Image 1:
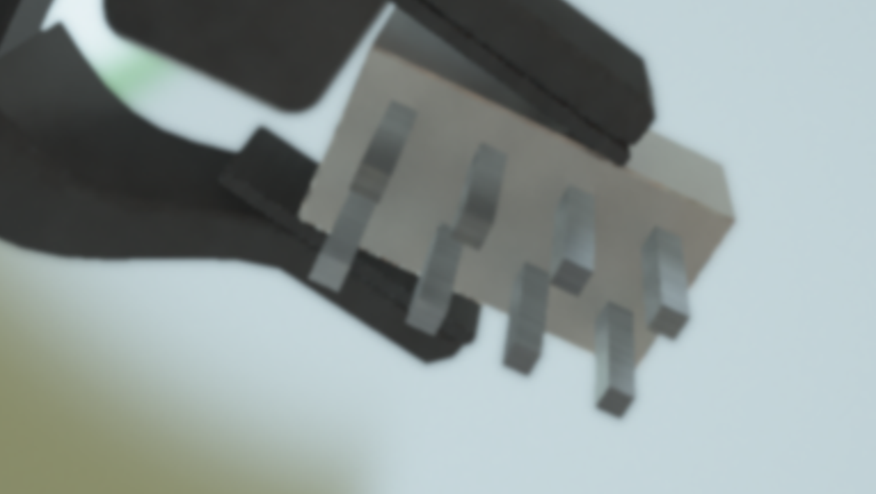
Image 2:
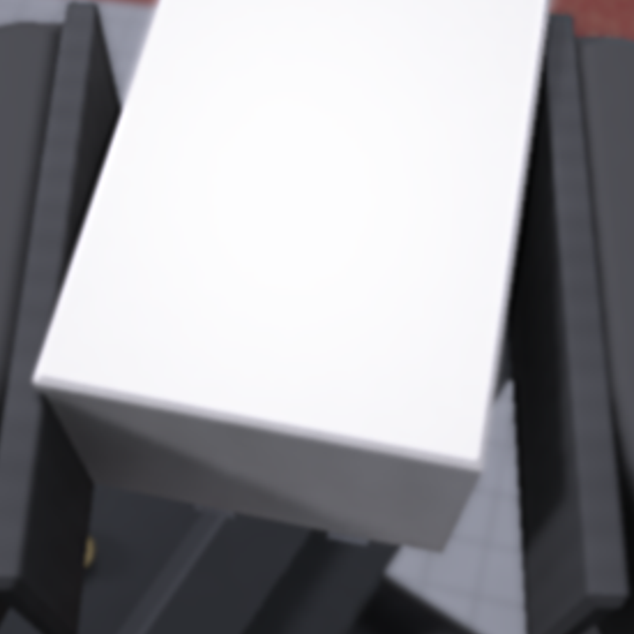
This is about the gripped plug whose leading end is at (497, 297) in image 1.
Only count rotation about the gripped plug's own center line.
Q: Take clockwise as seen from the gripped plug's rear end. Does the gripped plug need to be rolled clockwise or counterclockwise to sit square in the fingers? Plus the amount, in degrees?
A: 10° counterclockwise
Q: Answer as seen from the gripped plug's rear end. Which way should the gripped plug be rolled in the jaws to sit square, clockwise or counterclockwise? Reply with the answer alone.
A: Counterclockwise
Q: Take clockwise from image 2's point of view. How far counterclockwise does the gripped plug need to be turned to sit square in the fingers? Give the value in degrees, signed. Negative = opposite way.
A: 10
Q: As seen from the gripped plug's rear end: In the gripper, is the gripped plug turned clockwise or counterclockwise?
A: Clockwise
